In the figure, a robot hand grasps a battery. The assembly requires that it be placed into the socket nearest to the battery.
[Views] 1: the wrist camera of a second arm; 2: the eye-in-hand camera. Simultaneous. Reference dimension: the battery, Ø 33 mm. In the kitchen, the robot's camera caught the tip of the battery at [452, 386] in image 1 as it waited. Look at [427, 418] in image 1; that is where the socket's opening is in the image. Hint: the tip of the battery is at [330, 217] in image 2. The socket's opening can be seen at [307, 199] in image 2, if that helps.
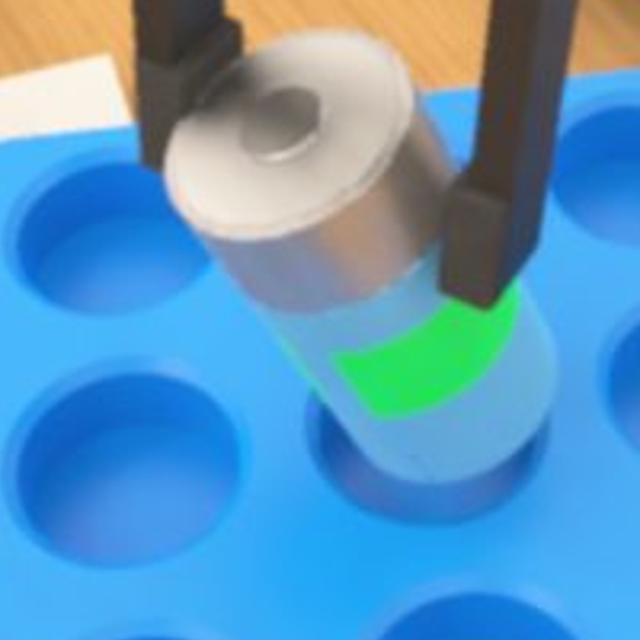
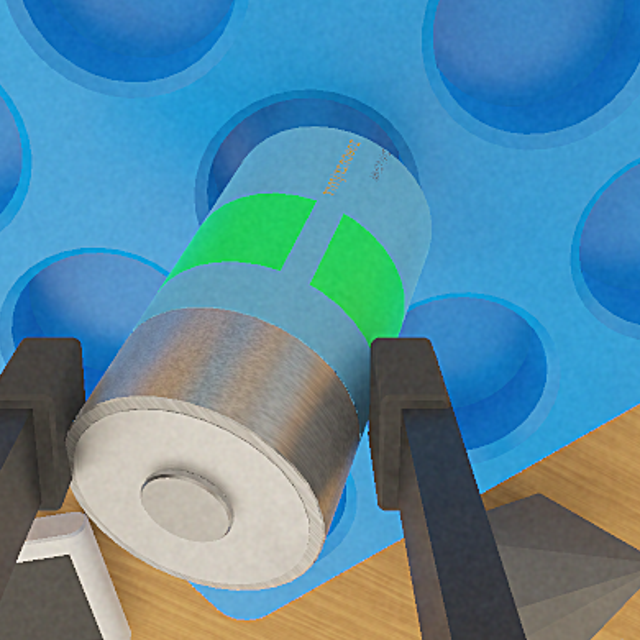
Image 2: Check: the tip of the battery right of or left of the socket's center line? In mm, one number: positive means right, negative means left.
3.6
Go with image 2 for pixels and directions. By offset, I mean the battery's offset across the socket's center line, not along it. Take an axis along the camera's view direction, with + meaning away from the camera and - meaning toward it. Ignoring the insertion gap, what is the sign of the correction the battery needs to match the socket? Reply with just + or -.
+
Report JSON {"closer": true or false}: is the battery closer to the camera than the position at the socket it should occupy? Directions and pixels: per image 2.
{"closer": true}
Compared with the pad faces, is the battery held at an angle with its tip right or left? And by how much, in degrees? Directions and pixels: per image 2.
right, 17 deg
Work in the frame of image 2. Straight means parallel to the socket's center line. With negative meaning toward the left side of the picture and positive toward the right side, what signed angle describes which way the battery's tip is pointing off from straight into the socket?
+18°
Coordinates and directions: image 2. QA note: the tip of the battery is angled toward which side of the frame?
Right
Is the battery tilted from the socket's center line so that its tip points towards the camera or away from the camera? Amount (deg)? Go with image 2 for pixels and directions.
towards, 10 deg
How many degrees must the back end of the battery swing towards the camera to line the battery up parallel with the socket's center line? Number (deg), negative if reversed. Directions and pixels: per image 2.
10
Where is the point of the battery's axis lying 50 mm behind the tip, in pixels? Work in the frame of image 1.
[320, 182]
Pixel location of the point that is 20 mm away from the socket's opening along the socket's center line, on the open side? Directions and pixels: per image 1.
[428, 342]
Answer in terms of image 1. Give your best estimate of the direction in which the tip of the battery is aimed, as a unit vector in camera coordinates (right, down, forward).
[0.35, 0.57, 0.74]
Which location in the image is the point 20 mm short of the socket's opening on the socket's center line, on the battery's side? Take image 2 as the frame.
[309, 251]
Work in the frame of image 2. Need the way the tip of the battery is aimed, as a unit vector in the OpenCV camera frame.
[0.30, -0.61, 0.73]
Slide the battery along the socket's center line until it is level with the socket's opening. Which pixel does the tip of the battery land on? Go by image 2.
[328, 193]
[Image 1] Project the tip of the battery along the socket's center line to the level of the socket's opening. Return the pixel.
[451, 422]
